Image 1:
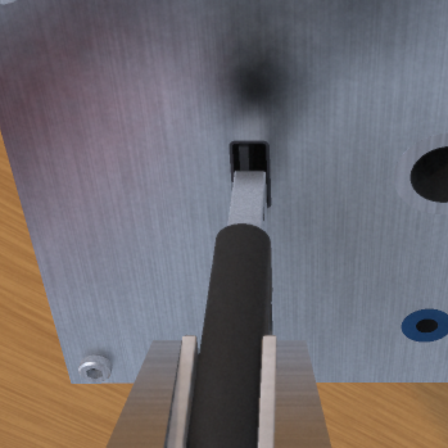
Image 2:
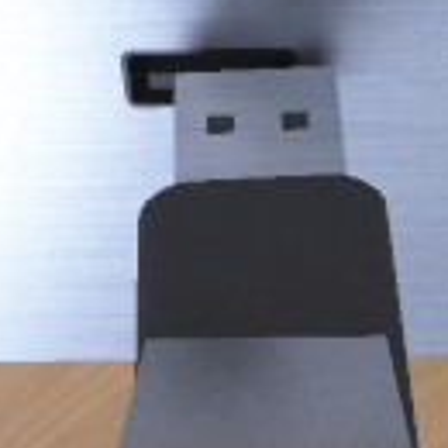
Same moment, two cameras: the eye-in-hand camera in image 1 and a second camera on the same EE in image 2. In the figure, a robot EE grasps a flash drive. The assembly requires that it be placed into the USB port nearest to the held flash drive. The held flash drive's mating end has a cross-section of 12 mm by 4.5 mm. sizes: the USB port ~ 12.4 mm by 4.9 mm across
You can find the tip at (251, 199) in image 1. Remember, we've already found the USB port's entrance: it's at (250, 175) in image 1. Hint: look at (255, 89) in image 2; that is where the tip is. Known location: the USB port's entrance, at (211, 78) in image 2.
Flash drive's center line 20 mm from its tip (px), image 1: (240, 312)
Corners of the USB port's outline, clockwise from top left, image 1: (231, 143), (266, 143), (268, 206), (236, 206)
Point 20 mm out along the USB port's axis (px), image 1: (242, 280)
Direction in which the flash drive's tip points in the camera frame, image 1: [0.03, -0.61, 0.80]
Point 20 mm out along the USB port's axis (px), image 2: (201, 282)
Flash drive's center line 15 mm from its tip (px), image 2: (264, 244)
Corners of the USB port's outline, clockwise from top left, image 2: (125, 55), (292, 52), (293, 100), (132, 103)
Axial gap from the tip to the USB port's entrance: 1.4 mm
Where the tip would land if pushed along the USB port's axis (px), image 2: (256, 76)
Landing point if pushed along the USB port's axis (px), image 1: (252, 192)
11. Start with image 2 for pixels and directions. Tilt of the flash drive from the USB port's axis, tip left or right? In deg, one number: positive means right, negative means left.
-3
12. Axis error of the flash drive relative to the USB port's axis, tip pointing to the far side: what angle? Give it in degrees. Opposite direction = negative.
-1
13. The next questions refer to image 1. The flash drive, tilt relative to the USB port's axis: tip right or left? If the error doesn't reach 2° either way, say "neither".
neither
